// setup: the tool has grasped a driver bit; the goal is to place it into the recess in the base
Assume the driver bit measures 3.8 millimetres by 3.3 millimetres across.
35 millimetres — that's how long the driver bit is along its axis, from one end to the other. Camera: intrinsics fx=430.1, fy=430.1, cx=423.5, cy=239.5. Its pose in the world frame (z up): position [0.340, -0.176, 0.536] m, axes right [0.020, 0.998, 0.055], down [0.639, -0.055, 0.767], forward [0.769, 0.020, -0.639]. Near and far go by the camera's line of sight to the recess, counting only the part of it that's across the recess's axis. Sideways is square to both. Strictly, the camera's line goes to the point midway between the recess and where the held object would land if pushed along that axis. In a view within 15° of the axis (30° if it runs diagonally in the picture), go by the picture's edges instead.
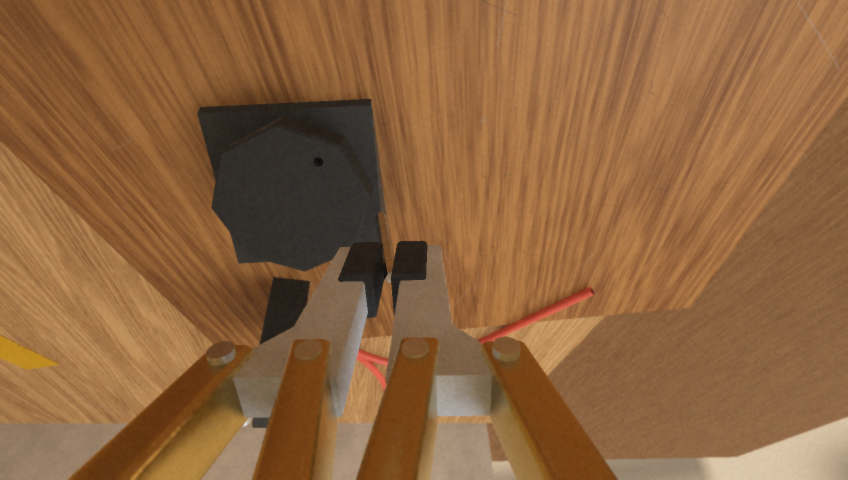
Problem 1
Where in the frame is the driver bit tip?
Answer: (380, 216)
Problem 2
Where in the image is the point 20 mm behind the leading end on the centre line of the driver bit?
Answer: (386, 248)
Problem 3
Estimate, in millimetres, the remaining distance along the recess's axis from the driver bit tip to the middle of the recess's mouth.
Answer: 39.9 mm
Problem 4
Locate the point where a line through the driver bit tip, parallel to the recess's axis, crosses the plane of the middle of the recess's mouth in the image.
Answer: (385, 176)
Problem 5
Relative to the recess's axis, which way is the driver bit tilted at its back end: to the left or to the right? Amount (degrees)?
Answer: 7.6° right
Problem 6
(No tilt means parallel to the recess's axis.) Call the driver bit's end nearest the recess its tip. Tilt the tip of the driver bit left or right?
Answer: Right
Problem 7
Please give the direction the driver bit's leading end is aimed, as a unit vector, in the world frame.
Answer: [0.33, -0.12, -0.94]
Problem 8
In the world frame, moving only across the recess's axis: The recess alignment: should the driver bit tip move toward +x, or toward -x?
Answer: -x
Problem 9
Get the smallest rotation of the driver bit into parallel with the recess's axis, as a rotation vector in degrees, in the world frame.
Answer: [6, -3, 3]
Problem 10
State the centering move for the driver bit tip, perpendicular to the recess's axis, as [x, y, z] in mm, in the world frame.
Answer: [-7.0, -26.2, -3.0]
